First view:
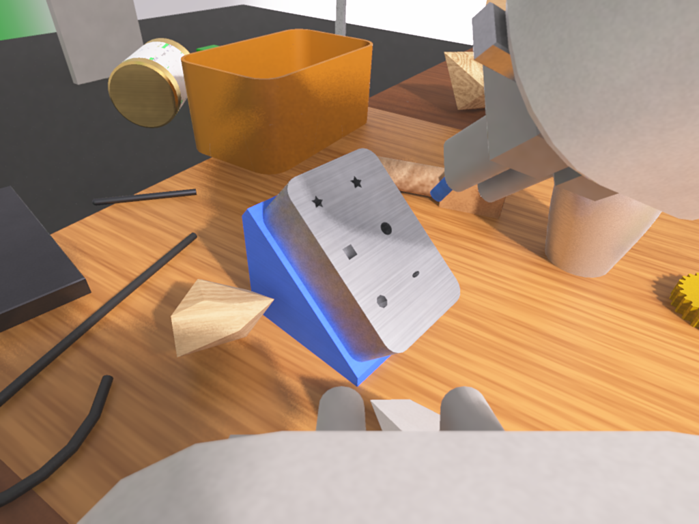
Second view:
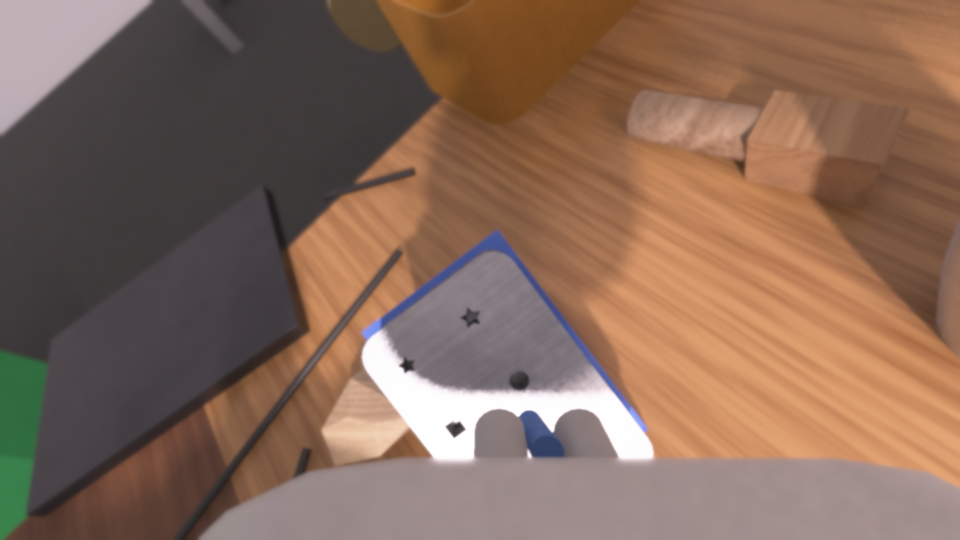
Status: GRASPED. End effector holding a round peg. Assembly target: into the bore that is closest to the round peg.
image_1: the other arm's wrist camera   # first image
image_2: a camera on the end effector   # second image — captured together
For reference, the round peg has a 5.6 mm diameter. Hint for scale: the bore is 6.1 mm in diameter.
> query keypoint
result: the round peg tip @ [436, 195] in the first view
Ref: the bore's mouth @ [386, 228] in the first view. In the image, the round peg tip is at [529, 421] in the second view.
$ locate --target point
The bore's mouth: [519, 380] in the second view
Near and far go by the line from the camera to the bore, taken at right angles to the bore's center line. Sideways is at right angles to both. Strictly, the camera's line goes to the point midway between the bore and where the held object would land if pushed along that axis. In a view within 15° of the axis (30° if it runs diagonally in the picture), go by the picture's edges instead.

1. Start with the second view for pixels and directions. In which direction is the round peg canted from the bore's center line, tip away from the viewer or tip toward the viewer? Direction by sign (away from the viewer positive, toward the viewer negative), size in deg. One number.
12
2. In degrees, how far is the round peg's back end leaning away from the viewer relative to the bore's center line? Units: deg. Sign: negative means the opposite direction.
-12
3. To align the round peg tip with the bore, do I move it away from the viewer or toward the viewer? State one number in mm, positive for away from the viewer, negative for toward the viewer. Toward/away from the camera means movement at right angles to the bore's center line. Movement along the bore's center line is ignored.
0.1
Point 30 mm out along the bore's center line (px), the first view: [431, 198]
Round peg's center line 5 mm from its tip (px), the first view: [444, 187]
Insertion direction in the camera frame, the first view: [-0.52, 0.32, 0.80]
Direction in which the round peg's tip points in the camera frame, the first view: [-0.49, 0.51, 0.70]
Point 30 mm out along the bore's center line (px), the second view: [529, 417]
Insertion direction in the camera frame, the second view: [0.00, -0.07, 1.00]
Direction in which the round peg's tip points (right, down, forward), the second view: [0.01, 0.15, 0.99]
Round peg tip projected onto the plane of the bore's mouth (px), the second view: [518, 380]
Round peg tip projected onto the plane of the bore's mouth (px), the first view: [385, 228]
